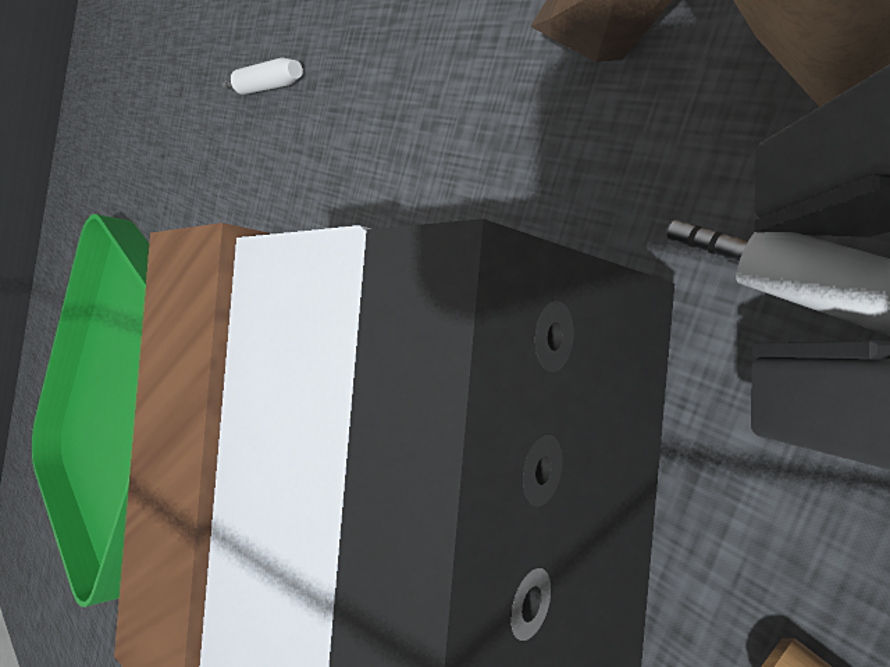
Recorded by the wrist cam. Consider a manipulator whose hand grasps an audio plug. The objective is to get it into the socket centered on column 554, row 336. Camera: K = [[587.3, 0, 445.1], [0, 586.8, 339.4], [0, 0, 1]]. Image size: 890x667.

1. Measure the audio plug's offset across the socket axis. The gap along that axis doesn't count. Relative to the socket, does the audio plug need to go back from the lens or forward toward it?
Forward toward the lens, 32.8 mm.
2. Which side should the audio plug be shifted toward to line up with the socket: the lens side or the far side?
the lens side
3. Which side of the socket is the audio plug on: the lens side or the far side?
the far side
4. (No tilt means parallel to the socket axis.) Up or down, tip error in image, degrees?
Up 19.9°
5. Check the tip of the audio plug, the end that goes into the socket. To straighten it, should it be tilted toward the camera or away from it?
Toward the camera
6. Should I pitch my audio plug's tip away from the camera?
No.
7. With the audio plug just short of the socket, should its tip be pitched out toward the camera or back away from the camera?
Out toward the camera
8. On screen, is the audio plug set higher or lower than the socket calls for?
higher
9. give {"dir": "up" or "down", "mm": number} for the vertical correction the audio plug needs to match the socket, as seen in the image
{"dir": "down", "mm": 15.9}
